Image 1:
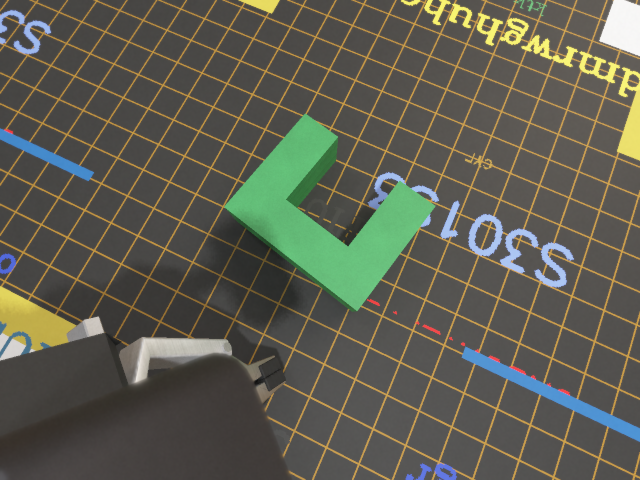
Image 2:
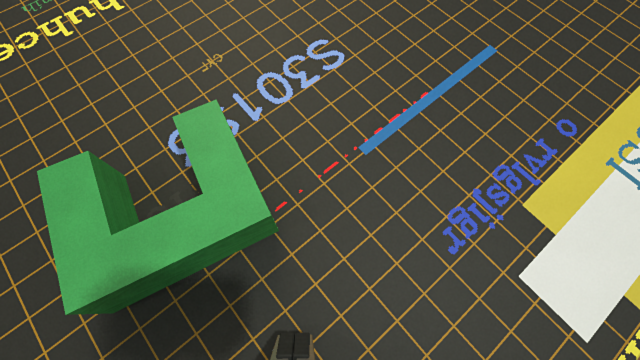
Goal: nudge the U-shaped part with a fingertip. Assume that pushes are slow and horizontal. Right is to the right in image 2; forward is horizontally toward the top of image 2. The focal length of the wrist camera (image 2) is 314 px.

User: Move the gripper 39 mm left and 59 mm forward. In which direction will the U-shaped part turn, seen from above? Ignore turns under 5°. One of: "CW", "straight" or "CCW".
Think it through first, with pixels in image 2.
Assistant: The push goes from (295, 349) to (223, 221).
In image 2, it goes mostly up.
The center of mass is at (169, 212). Projected to the push's height, it's at (177, 217).
The push's line passes right of the center of mass.
Pushing up, right of the center of mass, turns it counterclockwise.
Answer: CCW

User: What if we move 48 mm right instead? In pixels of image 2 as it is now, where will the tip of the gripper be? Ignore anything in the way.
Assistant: (402, 349)

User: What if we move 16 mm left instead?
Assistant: (258, 349)

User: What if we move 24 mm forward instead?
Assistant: (296, 293)
